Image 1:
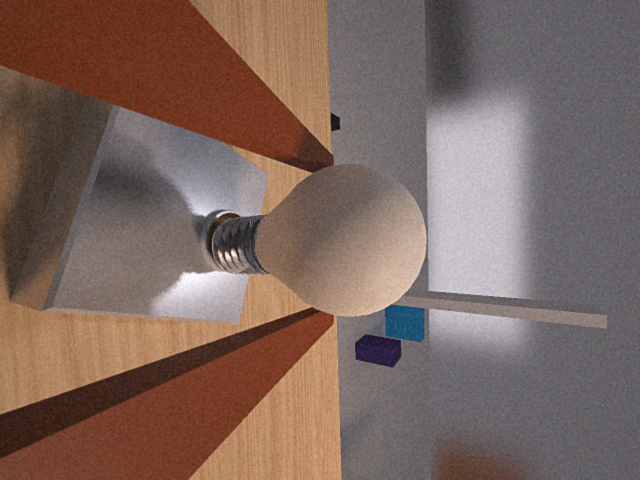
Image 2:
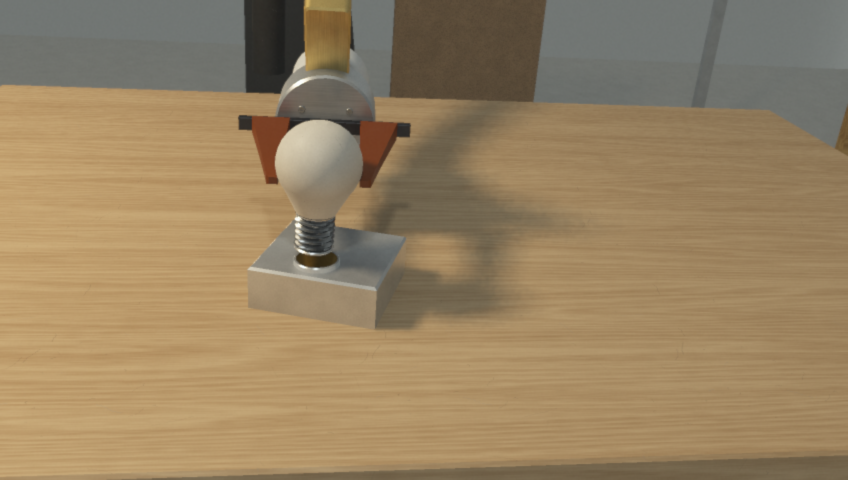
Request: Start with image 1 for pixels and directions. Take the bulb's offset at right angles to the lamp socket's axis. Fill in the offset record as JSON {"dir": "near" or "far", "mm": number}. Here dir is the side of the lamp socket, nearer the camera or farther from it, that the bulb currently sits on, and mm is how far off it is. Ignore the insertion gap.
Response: {"dir": "near", "mm": 4.2}
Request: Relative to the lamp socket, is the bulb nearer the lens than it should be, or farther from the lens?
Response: Nearer
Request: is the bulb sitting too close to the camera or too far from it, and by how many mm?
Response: too close to the camera, 4.2 mm
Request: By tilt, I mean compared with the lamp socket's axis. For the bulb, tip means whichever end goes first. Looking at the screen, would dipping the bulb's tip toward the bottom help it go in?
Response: No
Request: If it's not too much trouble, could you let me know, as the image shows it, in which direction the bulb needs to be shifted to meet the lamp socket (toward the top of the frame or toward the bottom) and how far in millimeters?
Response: Toward the top of the frame, 2.5 mm
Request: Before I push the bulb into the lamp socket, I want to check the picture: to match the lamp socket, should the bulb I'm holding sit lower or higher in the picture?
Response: higher
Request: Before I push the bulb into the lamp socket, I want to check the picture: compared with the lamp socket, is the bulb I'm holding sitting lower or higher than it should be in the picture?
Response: lower
